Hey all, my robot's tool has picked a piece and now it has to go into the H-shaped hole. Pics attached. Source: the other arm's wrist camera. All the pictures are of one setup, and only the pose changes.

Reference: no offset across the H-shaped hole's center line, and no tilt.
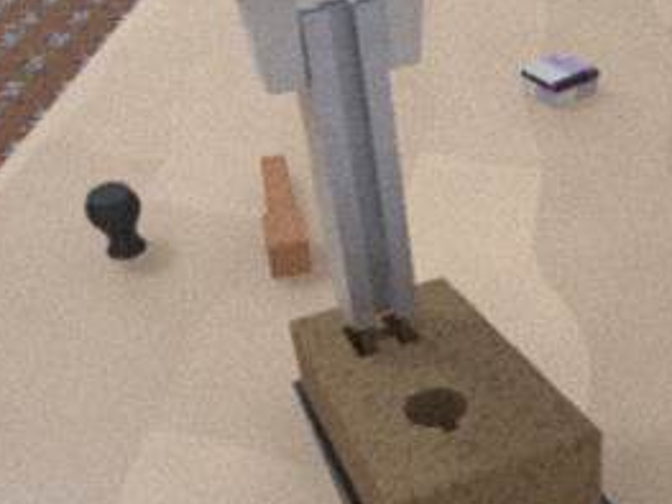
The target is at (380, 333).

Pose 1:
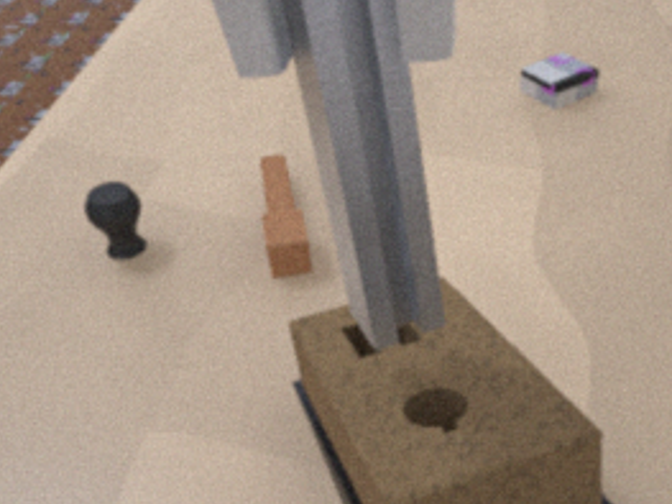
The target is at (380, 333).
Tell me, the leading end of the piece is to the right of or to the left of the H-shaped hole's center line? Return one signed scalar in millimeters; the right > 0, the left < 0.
4.9

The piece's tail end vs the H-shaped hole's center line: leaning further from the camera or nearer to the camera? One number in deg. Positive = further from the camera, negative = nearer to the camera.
-5

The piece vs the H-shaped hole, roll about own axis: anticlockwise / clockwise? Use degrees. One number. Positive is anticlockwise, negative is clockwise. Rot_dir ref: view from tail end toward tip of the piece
1
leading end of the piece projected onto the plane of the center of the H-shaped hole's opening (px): (405, 377)
